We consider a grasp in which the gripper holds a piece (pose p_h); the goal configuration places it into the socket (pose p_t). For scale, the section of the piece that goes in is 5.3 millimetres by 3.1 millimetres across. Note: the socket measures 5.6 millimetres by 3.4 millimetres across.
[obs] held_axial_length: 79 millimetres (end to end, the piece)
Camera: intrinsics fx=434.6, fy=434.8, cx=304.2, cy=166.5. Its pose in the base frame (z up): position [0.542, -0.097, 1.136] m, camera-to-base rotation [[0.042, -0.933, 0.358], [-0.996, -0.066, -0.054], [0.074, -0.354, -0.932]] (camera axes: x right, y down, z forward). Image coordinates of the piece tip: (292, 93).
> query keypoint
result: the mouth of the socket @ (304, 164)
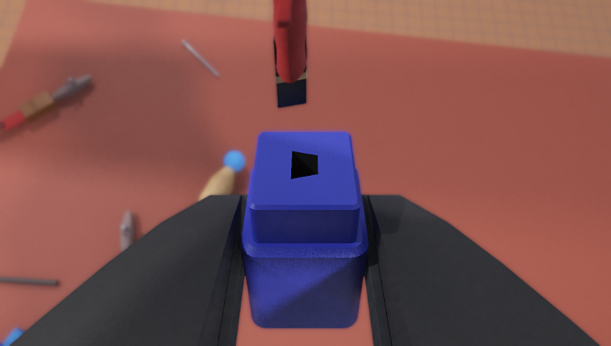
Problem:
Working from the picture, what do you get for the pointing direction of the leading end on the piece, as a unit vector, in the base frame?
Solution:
[-0.36, -0.09, -0.93]

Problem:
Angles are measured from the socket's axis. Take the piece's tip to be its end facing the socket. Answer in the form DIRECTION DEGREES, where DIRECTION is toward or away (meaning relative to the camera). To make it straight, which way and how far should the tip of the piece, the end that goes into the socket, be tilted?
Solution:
toward 8

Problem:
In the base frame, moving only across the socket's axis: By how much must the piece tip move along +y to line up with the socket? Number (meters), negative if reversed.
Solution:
-0.0013

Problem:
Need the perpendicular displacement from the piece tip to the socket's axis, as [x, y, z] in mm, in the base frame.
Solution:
[0.1, -1.3, 0.1]

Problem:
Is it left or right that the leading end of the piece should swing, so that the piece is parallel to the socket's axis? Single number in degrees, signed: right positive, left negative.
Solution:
0

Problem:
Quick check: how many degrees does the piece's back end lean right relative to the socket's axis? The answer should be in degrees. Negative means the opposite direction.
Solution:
0

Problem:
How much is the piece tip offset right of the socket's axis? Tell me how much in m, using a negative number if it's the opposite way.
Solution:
-0.0013

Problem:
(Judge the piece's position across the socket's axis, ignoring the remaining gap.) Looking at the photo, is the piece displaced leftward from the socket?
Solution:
Yes

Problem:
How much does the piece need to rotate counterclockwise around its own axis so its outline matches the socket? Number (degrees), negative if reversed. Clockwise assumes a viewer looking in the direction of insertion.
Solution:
+1

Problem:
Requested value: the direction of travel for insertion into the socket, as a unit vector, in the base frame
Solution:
[-0.49, -0.09, -0.87]
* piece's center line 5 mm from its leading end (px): (291, 55)
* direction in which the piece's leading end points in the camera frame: [0.01, 0.67, 0.74]
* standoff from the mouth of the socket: 0.0101 m
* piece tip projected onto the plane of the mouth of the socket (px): (294, 164)
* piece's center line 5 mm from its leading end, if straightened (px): (292, 51)
